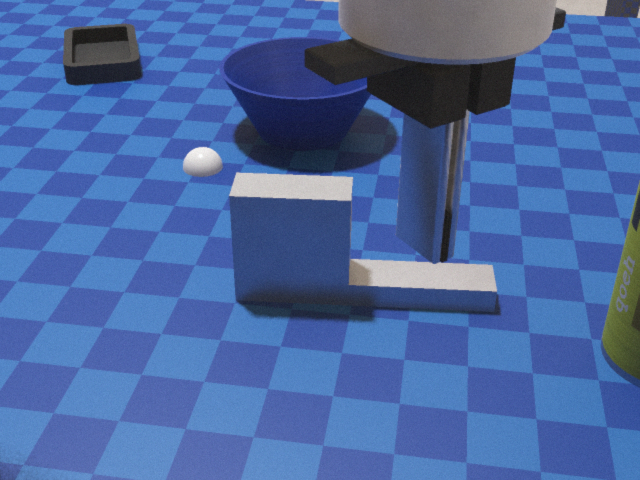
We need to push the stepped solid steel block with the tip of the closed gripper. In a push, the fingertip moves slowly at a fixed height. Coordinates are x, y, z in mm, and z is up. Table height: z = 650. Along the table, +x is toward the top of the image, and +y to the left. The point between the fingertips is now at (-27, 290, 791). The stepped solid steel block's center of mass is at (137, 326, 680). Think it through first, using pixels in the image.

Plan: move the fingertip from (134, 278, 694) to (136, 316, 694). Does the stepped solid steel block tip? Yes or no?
Center of mass: (320, 249)
Path: (404, 233) to (338, 230)
The push is 44 mm up, and the edge of the base is 50 mm past the center of mass.
Tipping takes table friction over about 1.1, and most tables have less.
Answer: No
